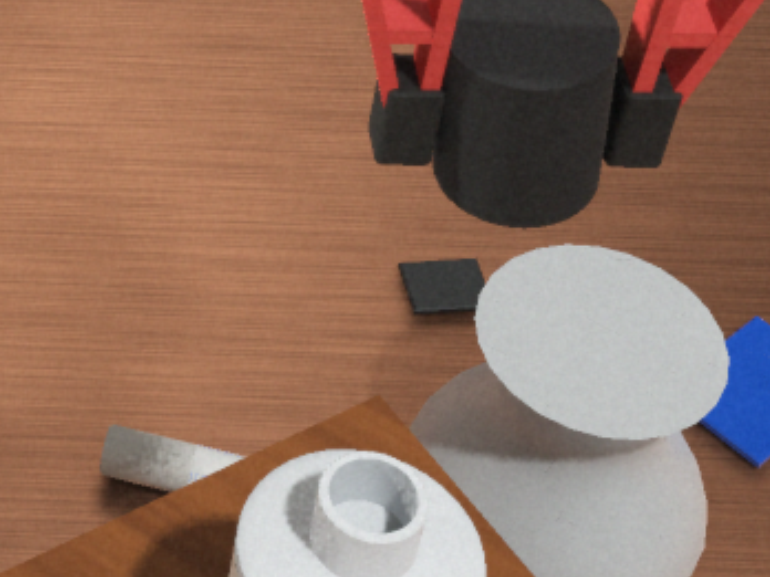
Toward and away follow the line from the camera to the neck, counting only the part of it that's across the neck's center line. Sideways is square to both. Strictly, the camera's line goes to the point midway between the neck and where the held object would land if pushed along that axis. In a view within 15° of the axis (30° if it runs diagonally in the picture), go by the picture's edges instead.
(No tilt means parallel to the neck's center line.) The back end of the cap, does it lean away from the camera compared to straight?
No
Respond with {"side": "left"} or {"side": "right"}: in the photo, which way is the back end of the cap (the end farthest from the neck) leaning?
{"side": "left"}
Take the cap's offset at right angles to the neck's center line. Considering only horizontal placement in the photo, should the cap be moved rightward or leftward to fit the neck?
It should be moved leftward.
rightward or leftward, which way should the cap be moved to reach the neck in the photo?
leftward
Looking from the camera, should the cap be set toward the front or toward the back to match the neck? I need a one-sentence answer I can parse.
It should be set toward the front.
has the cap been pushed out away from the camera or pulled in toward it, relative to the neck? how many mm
pushed out away from the camera, 16.1 mm
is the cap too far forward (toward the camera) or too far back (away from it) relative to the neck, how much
too far back, 16.1 mm
